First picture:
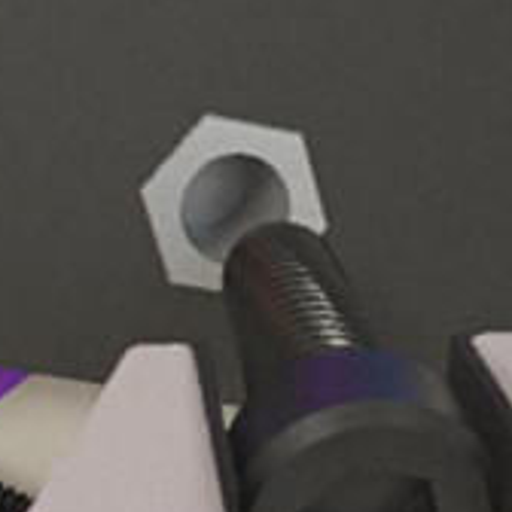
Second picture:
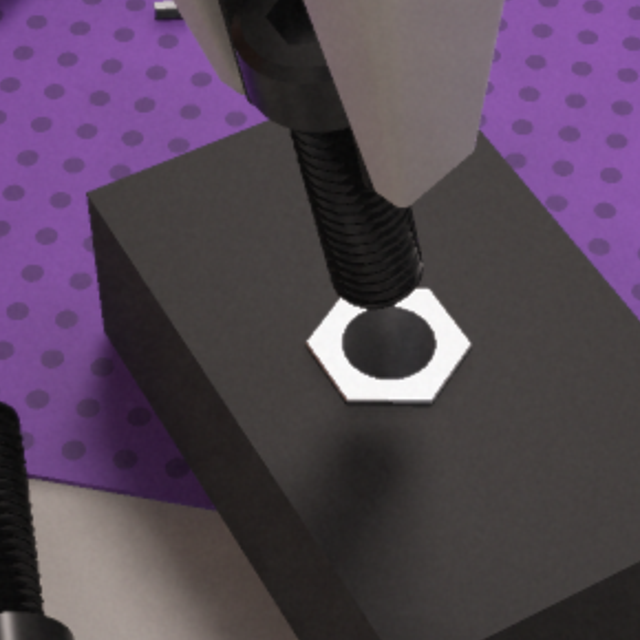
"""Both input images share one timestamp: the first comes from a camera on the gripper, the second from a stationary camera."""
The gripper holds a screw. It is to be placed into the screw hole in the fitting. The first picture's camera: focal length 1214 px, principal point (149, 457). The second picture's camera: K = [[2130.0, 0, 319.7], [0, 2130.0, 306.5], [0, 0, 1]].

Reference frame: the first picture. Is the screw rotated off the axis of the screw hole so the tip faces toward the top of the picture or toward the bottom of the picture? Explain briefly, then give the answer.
Tip at (278, 275)
50 mm back along its center line: (345, 465)
If it were straight, that would be at (393, 393)
The difference has a component of 73.5 px toward the bottom of the picture
At about 9.84 px/mm, that's 73.5 / 9.84 = 7.5 mm
Its rear end leans asin(7.5 / 50) = 9° that way, so its tip points toward the top of the picture
=> up
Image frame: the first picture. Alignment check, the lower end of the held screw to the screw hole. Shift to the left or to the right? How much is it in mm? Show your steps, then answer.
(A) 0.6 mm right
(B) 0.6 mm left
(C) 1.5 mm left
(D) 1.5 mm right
Tip at (278, 275), screw hole at (235, 210)
Gap along the axis ≈ 23.7 mm
Pushed straight in, it lands at (244, 241)
Its miss has a component of 9.8 px to the right
Scale that way ≈ 6.57 px/mm
Offset = 9.8 / 6.57 = 1.5 mm
=> C
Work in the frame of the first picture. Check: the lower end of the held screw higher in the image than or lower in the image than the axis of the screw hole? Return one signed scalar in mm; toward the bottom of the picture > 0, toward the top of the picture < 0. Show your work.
Tip at (278, 275), screw hole at (235, 210)
Gap along the axis ≈ 23.7 mm
Pushed straight in, it lands at (244, 241)
Its miss has a component of 31.0 px toward the bottom of the picture
Scale that way ≈ 6.68 px/mm
Offset = 31.0 / 6.68 = 4.6 mm
=> 4.6
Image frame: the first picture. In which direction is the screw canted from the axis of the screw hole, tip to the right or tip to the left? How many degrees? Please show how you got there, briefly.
Tip at (278, 275)
50 mm back along its center line: (345, 465)
If it were straight, that would be at (393, 393)
The difference has a component of 40.3 px to the left
At about 10.17 px/mm, that's 40.3 / 10.17 = 4.0 mm
Its rear end leans asin(4.0 / 50) = 5° that way, so its tip points to the right
=> right, 5 degrees
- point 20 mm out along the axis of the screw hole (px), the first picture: (263, 235)
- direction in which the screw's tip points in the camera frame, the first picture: [-0.04, -0.50, 0.87]
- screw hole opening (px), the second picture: (388, 342)
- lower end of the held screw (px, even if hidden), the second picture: (377, 273)
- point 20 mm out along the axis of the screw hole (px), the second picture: (391, 268)
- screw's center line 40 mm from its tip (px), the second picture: (339, 112)
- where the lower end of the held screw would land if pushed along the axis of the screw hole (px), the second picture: (374, 361)
